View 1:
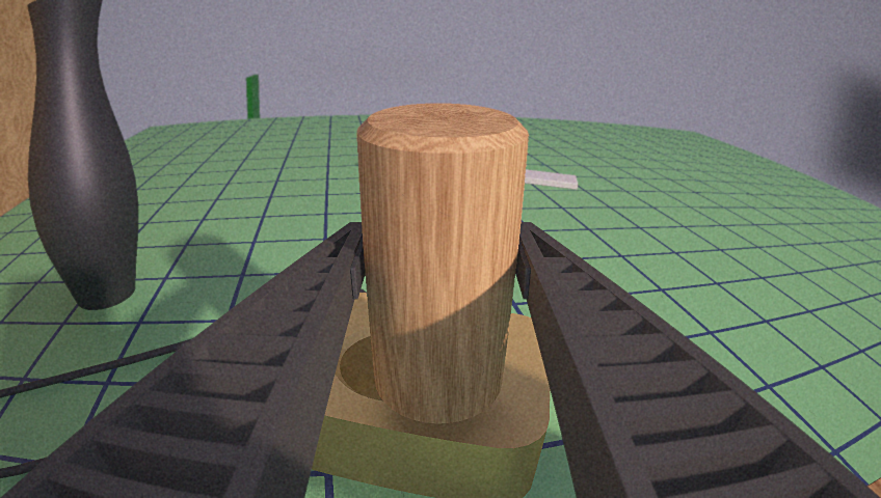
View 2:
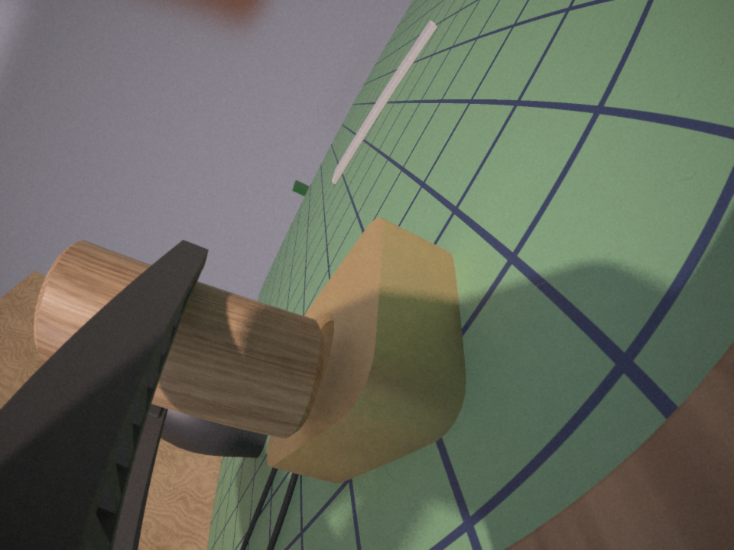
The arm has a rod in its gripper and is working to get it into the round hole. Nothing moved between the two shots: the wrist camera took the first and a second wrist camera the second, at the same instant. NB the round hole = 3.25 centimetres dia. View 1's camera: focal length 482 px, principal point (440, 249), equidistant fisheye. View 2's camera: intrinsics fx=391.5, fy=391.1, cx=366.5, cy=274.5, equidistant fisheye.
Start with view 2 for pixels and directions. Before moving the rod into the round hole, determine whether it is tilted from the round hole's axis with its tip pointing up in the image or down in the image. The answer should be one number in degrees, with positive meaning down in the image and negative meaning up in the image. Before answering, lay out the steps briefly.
Tip at (303, 379)
50 mm back along its center line: (112, 320)
If it were straight, that would be at (119, 305)
The difference has a component of 16.6 px down in the image
At about 4.1 px/mm, that's 16.6 / 4.1 = 4.0 mm
Its tail end leans asin(4.0 / 50) = 5° that way, so its tip points up in the image
Answer: -5
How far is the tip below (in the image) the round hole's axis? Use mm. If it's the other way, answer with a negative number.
3.7
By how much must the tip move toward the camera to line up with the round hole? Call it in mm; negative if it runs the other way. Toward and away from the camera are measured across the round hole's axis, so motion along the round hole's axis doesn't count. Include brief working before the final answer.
View 2: tip at (303, 379), round hole at (307, 367)
View 1: tip at (438, 381), round hole at (397, 358)
Let g be the gap along the axis, d the offset away from view 2's camera, and s the offset downward in view 2
s ≈ 3.7 mm
In view 2 it looks 0.1 mm out along the axis: 0.97 g + 0.25 d = 0.1
In view 1 it looks 10.3 mm across the axis (right is positive): -0.7 d - 0.72 s = 10.3
Solving: g = 4.9 mm, d = -18.5 mm
Answer: -18.5
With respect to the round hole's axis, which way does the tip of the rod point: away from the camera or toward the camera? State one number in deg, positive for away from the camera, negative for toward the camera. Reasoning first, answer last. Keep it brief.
If it were straight, the rod would be seen about 76° from end-on
It's seen about 74° from end-on
Its tail end leans 76 - 74 = 2° toward the camera, so its tip points away from the camera
Answer: 2
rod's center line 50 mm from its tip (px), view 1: (441, 193)
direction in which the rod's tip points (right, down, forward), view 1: [-0.01, 0.88, 0.48]
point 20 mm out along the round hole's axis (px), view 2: (246, 344)
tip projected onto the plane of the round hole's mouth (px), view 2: (320, 385)
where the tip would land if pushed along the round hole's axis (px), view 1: (437, 395)
